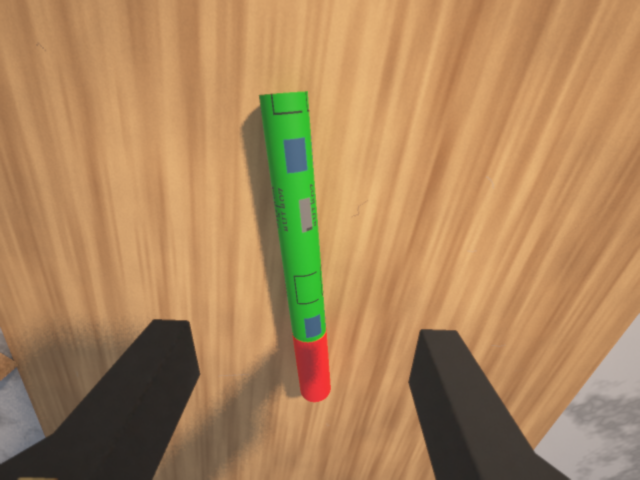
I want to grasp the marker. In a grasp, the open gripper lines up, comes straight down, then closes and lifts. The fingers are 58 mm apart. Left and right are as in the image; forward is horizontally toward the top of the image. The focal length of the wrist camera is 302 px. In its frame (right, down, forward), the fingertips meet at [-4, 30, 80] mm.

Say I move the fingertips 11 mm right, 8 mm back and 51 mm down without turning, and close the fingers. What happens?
It's held firmly, and lifts cleanly.

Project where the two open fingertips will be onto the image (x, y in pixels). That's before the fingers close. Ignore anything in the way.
[270, 273] and [405, 278]

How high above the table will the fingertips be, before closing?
7 mm

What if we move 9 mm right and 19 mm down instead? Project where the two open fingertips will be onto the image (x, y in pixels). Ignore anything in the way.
[246, 304] and [426, 311]

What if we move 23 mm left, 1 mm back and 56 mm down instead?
[195, 251] and [327, 256]

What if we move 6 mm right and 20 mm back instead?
[228, 400] and [425, 408]

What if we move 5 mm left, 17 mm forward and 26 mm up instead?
[83, 395] and [435, 408]

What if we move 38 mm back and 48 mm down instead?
[250, 331] and [376, 336]

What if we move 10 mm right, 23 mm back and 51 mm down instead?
[272, 301] and [400, 305]

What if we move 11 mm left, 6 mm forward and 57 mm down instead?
[218, 237] and [354, 242]
